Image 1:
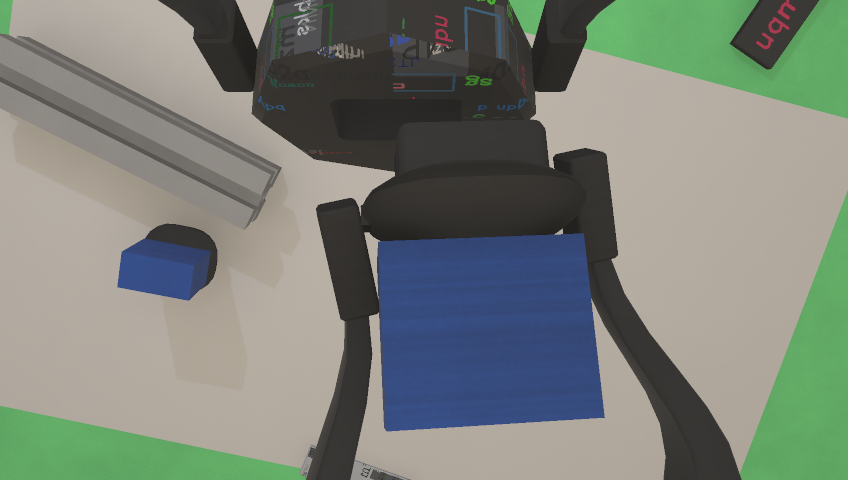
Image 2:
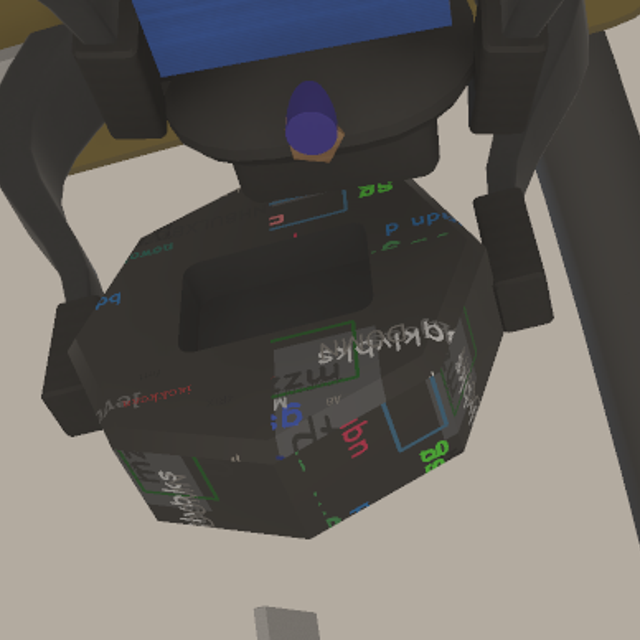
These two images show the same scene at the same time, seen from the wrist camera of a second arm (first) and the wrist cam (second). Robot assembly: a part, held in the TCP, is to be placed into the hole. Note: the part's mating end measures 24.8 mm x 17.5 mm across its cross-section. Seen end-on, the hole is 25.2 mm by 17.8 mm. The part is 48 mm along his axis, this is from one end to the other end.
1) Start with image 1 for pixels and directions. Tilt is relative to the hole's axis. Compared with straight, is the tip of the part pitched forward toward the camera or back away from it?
The tip is pitched forward toward the camera.
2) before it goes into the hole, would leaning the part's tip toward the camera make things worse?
yes
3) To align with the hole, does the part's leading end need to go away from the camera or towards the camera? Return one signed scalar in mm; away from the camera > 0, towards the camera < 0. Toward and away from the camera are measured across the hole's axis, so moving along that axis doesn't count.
12
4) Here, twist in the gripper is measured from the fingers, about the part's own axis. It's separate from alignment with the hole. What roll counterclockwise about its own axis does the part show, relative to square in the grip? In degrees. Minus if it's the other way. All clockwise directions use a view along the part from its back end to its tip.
0
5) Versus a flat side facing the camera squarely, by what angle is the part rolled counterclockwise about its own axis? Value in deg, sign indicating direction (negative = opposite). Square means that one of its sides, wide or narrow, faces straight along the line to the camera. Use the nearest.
-9
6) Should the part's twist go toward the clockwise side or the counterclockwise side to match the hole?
counterclockwise
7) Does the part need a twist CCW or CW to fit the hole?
It needs a 4° twist CCW.
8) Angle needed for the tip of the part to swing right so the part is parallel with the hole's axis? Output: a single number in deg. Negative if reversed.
3
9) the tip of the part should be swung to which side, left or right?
right
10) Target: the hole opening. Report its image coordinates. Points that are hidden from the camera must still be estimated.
(398, 121)
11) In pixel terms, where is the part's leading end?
(465, 139)
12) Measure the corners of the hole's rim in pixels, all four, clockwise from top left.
(328, 99), (465, 99), (460, 140), (339, 140)
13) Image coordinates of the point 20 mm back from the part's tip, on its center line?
(474, 250)
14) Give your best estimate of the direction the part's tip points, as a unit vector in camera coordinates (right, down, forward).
[-0.06, -0.97, 0.23]
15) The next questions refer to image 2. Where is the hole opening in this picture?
(273, 285)
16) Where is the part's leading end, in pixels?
(342, 148)
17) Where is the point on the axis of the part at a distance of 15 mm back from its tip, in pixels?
(315, 46)
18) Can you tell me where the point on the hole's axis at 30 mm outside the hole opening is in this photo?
(188, 81)
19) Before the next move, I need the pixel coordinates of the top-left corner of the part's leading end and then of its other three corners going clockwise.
(256, 124), (431, 95), (437, 174), (248, 204)
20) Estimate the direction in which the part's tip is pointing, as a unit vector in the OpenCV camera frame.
[0.19, 0.64, 0.74]
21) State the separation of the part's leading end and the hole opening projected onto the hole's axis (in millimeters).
9
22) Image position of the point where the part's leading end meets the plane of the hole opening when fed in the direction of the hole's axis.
(361, 207)
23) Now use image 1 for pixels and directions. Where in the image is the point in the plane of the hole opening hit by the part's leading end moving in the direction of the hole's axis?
(464, 91)
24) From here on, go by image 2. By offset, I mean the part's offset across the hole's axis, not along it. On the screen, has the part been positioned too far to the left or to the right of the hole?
It has been positioned too far to the right.
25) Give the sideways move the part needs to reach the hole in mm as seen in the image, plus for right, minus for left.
-14 mm
